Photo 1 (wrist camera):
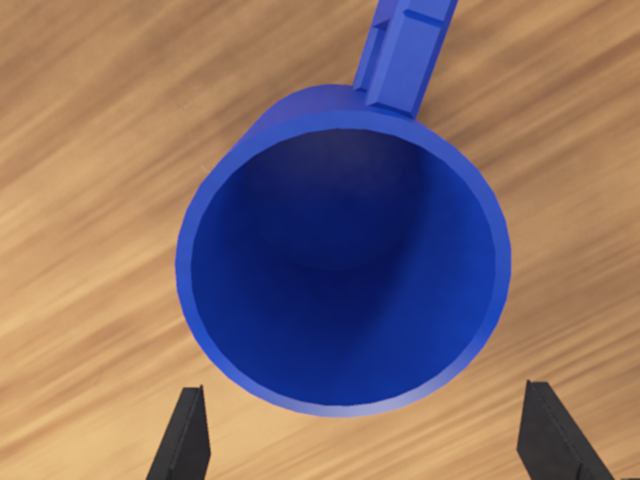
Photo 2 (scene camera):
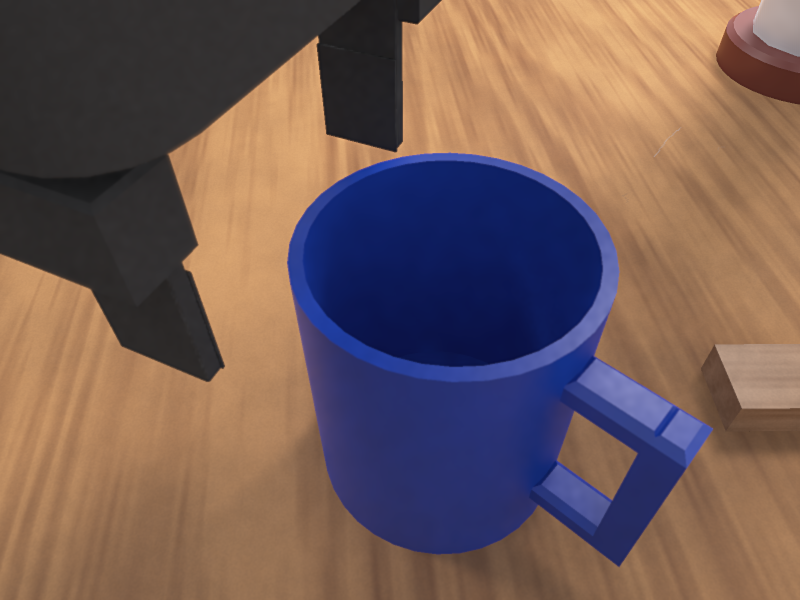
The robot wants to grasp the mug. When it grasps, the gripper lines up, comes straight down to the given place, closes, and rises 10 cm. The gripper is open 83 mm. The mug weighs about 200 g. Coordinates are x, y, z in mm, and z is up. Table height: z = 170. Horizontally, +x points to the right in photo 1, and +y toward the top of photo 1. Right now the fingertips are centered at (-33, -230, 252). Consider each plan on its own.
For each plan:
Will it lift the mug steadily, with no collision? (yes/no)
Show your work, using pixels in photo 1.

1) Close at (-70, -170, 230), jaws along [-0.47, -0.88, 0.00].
Open fingertips: (163, 303) and (294, 29)
Their height above the table: 60 mm
Way in: clear.
The fingers overlap it by 27 mm from their tips.
They meet a corner or a slope.
That's too steep for friction to hold.
Answer: no

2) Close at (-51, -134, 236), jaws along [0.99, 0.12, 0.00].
Open fingertips: (112, 54) and (473, 7)
Their height above the table: 66 mm
Way in: clear.
The fingers overlap it by 9 mm from their tips.
Width at the pads: 12 mm
Once gripped, the pads press on it head-on.
Weight: about 200 g
Center of mass: (342, 196), 51 mm horizontally from the middle of where it's gripped
The pads can hold that.
Answer: yes
